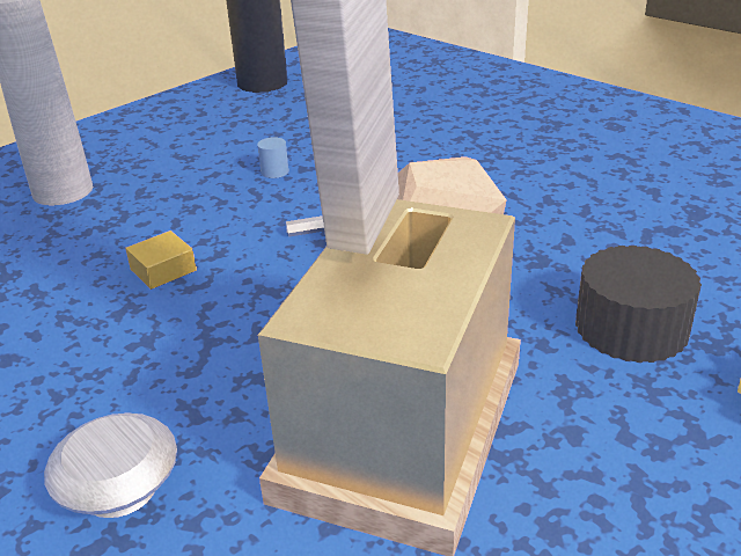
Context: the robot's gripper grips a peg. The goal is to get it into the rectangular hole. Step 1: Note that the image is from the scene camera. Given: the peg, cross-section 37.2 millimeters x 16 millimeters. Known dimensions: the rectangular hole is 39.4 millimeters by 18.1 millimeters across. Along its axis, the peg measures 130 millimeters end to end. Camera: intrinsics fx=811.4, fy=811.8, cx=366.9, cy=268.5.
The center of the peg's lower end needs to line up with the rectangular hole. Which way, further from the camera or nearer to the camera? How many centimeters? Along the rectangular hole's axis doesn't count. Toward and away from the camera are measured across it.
further, 0.28 cm
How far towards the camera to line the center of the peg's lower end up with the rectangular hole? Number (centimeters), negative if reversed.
-0.28
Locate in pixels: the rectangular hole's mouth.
(414, 236)
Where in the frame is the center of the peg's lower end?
(364, 222)
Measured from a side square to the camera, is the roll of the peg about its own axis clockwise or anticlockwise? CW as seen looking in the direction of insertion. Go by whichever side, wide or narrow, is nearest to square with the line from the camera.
clockwise
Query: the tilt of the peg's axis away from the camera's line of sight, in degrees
52.4 degrees
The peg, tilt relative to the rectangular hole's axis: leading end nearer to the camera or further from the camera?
further
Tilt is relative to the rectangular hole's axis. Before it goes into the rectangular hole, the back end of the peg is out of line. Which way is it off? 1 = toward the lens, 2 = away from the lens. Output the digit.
1
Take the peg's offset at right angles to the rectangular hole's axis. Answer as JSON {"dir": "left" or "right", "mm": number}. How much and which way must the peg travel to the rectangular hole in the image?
{"dir": "right", "mm": 18.6}
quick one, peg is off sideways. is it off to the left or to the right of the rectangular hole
to the left
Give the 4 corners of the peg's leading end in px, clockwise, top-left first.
(362, 192), (396, 196), (366, 254), (330, 249)
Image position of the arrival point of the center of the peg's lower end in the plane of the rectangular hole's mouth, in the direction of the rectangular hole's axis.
(365, 242)
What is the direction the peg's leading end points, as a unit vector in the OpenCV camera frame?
[0.08, 0.75, 0.65]
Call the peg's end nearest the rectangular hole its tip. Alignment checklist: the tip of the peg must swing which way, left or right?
left
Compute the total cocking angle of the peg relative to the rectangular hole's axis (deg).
7.9 degrees
